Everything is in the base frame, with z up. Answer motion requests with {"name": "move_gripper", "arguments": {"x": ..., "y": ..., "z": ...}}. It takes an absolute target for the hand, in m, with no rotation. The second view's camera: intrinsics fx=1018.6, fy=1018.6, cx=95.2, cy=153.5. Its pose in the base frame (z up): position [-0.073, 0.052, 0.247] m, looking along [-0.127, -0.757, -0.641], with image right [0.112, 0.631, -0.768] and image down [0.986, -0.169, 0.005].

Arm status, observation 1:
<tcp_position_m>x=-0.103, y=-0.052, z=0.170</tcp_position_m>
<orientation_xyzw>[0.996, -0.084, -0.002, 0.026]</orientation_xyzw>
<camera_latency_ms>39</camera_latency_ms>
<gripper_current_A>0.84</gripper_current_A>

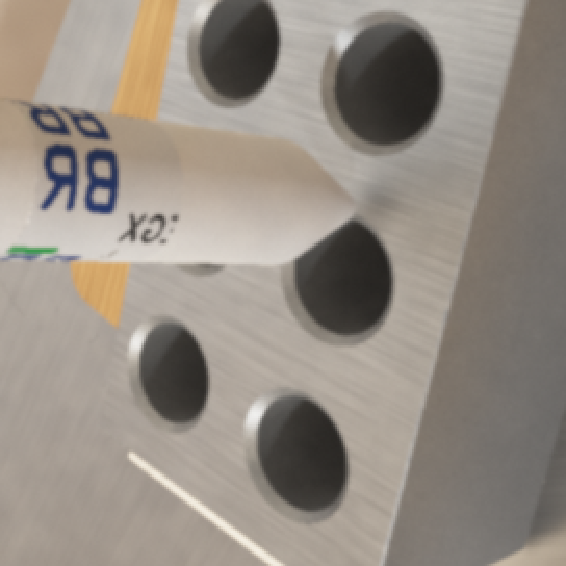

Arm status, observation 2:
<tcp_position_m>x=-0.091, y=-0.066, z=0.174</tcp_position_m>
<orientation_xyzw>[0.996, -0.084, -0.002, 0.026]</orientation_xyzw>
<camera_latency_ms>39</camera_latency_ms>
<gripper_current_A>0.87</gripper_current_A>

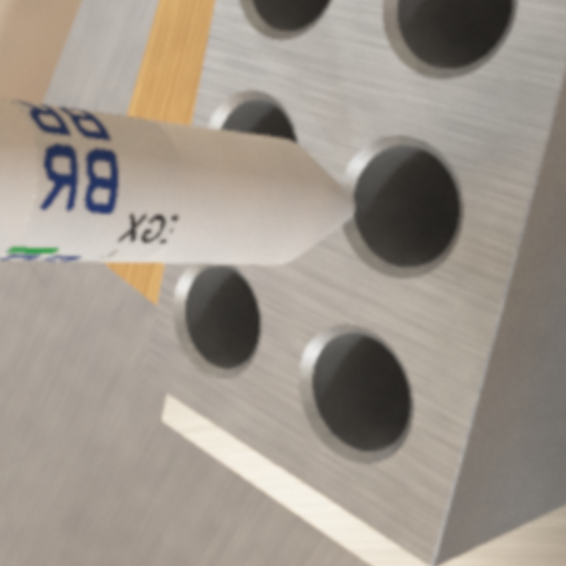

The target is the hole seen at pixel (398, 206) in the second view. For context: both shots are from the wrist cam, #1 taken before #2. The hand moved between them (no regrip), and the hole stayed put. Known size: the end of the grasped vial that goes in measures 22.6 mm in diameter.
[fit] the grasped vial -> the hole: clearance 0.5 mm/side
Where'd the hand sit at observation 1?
x=-0.103, y=-0.052, z=0.170

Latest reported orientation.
[0.996, -0.084, -0.002, 0.026]
